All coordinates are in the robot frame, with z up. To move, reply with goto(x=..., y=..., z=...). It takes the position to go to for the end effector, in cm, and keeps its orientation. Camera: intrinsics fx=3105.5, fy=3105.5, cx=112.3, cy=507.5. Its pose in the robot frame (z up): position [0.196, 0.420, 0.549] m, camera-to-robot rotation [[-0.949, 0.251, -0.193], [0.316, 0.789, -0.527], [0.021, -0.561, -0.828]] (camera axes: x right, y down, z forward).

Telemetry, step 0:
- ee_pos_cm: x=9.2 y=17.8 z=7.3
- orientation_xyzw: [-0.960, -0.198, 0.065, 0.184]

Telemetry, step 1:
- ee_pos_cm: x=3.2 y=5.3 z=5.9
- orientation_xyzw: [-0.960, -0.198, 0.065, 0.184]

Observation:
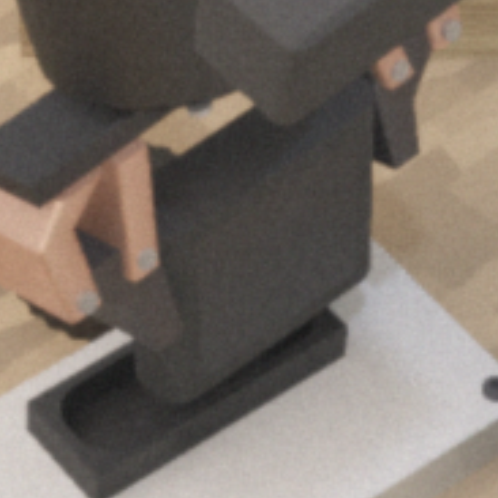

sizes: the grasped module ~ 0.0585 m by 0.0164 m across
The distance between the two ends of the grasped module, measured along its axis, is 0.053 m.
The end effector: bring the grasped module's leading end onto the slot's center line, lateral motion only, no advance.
goto(x=4.9, y=5.9, z=5.9)
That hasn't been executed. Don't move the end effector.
goto(x=3.2, y=5.3, z=5.9)
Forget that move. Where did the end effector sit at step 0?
x=9.2 y=17.8 z=7.3
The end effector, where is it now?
x=3.2 y=5.3 z=5.9
